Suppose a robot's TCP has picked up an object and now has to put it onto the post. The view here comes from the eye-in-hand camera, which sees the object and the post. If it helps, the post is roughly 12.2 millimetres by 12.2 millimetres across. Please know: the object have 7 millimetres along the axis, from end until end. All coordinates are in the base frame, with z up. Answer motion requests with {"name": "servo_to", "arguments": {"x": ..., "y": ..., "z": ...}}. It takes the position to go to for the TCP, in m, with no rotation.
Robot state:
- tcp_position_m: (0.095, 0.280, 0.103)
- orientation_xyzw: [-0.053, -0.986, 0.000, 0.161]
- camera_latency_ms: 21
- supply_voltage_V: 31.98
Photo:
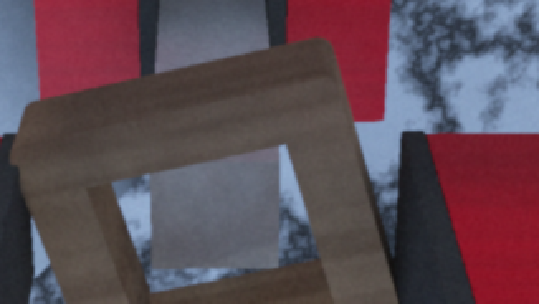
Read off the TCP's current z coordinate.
0.103 m
